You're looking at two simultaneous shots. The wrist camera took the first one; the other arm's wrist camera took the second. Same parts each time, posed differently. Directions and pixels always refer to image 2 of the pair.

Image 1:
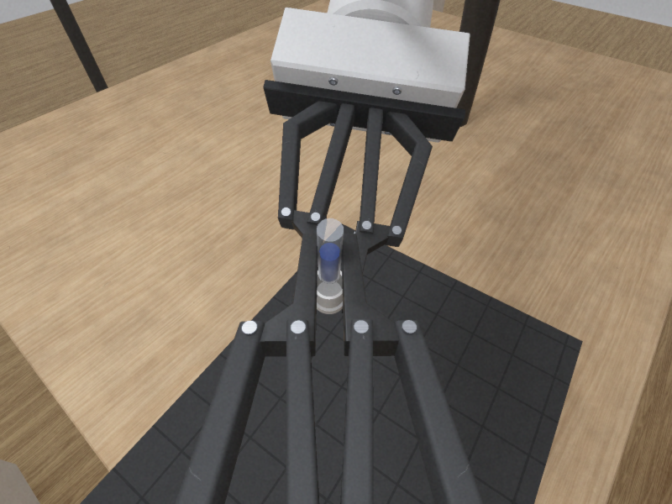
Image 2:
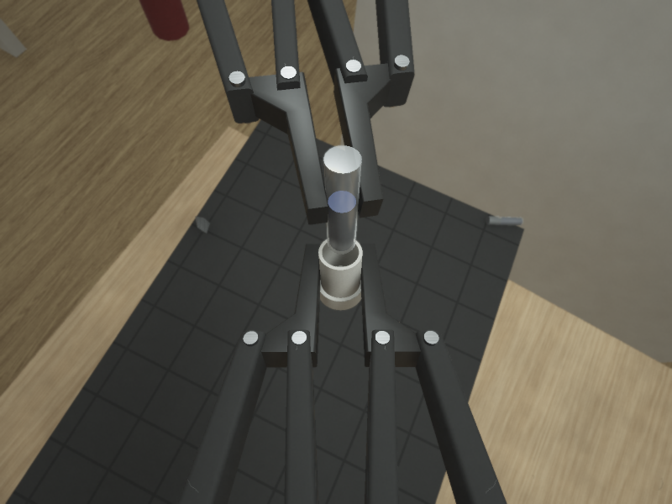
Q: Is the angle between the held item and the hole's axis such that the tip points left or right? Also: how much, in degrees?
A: 1° left
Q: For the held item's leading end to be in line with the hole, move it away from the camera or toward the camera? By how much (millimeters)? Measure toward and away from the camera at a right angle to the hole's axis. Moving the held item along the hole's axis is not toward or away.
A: 2 mm away
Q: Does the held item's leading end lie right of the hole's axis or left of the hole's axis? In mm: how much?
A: 0 mm
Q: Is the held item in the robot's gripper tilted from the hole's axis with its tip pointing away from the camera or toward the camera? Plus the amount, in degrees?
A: 6° away
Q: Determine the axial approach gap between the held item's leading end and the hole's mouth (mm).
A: 7

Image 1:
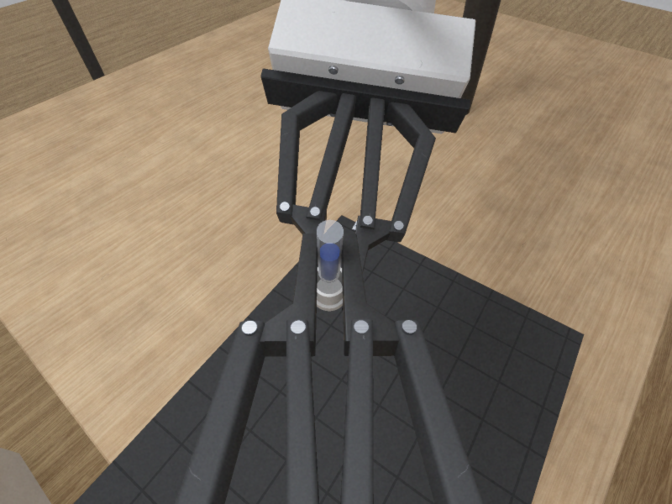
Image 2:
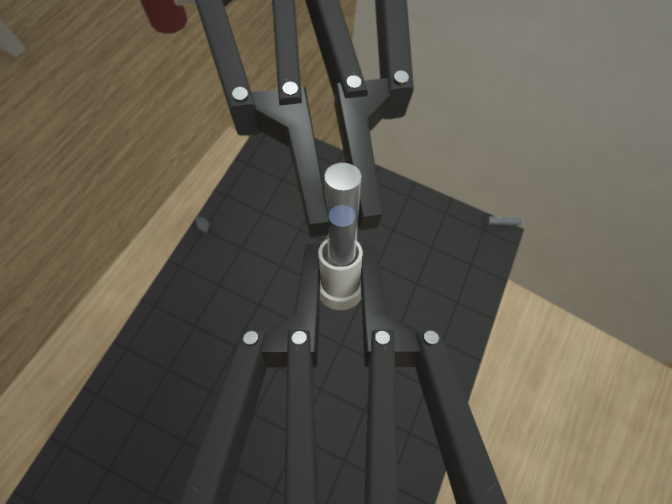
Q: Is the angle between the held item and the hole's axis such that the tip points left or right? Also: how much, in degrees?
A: 1° left
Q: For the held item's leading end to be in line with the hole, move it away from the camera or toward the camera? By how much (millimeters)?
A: 3 mm away
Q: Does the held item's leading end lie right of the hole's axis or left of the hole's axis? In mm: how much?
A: 0 mm
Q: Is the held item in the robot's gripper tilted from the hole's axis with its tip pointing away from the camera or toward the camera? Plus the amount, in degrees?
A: 6° away
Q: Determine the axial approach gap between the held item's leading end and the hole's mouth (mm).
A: 2

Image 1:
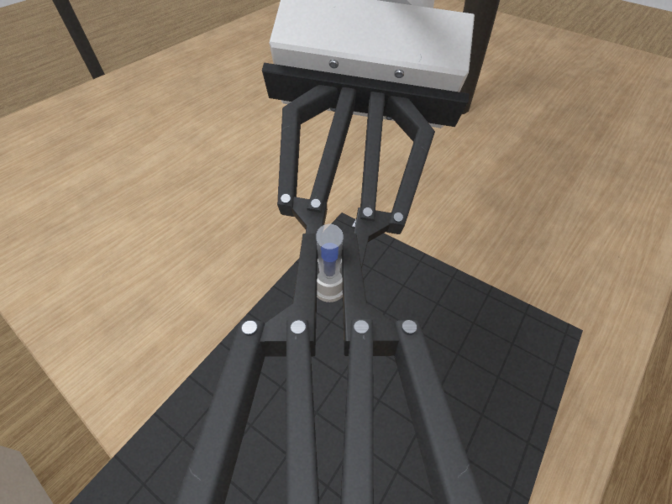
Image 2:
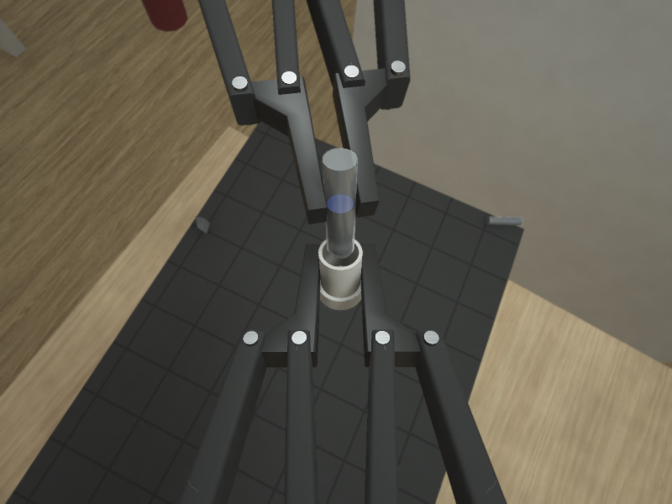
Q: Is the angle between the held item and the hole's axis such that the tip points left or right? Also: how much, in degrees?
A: 0°
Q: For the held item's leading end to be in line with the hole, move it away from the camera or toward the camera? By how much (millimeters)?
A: 0 mm
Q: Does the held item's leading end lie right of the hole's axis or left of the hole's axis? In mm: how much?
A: 0 mm
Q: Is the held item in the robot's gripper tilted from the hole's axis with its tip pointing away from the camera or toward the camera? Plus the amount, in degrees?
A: 0°
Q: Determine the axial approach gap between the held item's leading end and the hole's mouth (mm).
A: 2

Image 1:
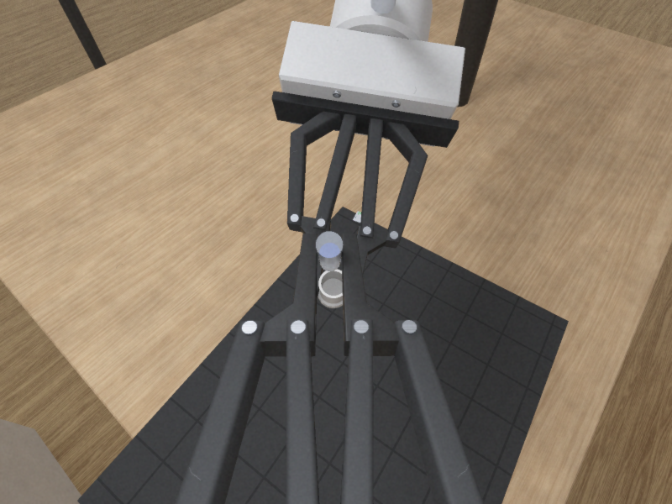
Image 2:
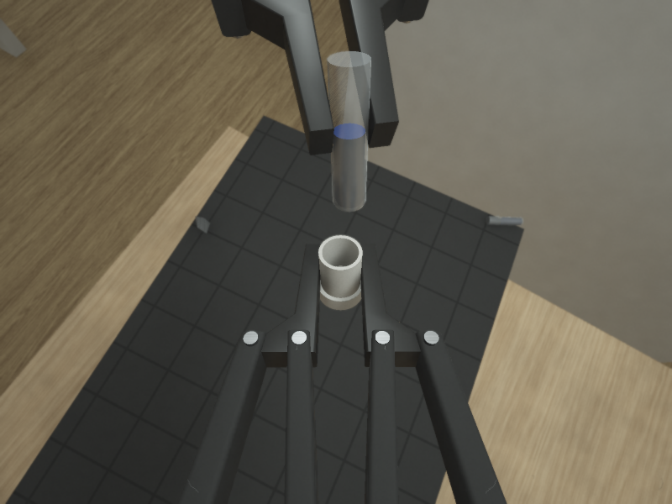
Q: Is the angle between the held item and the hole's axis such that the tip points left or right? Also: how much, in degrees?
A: 1° right
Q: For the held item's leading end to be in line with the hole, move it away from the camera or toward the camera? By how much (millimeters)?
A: 4 mm away
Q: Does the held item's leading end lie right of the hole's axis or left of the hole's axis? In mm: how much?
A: 3 mm right
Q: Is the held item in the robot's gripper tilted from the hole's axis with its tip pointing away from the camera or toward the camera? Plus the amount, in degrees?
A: 7° toward
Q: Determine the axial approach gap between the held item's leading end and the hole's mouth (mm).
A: 28
